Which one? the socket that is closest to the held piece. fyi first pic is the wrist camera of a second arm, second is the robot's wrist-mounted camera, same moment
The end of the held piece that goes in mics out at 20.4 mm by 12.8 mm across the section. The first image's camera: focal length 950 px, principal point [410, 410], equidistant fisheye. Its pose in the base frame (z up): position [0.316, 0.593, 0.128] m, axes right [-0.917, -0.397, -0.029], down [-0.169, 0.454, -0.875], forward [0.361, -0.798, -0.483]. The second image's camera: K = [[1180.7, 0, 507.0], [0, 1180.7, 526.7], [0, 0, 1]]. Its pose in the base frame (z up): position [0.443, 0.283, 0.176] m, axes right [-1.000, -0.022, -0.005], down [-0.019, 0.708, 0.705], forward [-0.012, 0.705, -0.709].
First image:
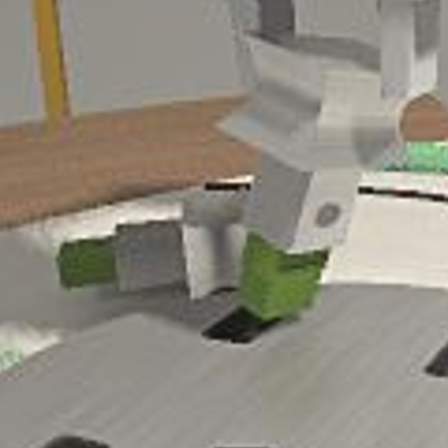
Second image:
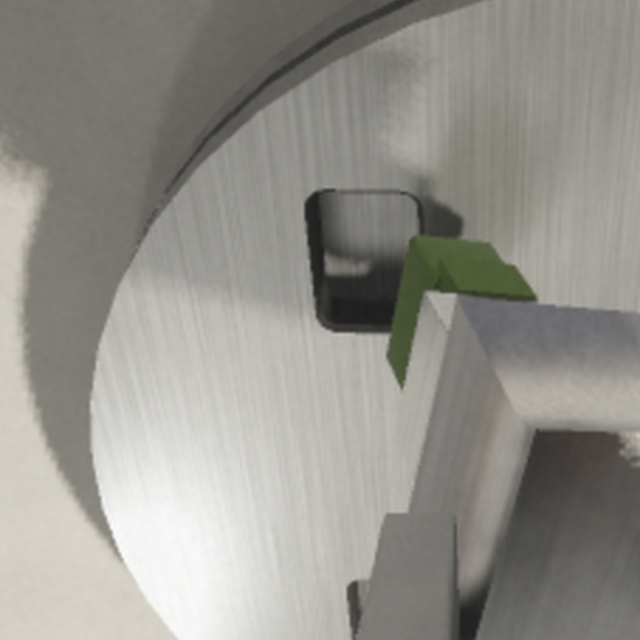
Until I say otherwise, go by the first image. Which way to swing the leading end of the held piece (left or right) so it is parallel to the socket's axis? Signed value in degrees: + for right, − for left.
18

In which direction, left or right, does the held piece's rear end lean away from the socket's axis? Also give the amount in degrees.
18° right

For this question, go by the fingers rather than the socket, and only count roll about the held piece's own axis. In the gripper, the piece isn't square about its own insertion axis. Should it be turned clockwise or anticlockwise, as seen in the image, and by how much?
anticlockwise, 14°

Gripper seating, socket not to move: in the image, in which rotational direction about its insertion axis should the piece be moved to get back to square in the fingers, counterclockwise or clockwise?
Counterclockwise

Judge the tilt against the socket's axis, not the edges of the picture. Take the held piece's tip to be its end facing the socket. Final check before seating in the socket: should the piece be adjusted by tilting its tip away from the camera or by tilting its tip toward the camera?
It should be adjusted by tilting its tip 5° toward the camera.

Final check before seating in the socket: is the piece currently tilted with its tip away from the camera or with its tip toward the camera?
It is tilted with its tip 5° away from the camera.

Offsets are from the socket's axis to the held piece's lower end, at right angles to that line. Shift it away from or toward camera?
Away

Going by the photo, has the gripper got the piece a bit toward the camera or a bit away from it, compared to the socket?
A bit toward the camera, 6.8 mm.

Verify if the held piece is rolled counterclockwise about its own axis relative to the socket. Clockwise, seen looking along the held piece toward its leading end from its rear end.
no

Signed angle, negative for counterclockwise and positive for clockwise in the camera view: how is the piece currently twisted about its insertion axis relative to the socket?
14°

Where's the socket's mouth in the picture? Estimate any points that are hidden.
[245, 323]

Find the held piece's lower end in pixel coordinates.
[273, 304]

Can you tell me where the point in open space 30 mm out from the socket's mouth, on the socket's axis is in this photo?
[234, 225]

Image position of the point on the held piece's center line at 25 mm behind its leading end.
[295, 223]

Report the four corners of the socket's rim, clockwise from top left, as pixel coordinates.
[200, 335], [244, 305], [288, 311], [246, 343]

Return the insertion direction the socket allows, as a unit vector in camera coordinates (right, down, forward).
[0.03, 0.88, 0.48]

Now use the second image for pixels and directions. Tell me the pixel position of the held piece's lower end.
[437, 300]

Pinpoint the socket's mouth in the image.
[367, 265]

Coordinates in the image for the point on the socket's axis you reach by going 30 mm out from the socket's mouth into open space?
[348, 387]

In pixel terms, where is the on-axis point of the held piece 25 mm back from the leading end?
[485, 385]

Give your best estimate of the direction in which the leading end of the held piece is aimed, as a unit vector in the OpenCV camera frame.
[-0.30, -0.60, 0.74]

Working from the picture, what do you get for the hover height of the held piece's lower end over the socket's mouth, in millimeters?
7.7

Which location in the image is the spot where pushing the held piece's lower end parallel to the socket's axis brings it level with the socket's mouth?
[439, 271]

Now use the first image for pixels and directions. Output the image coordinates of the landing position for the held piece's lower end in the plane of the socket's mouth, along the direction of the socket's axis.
[275, 329]

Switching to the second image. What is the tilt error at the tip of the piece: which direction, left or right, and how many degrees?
Left, 17°

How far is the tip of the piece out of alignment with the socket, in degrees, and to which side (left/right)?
17 degrees, left
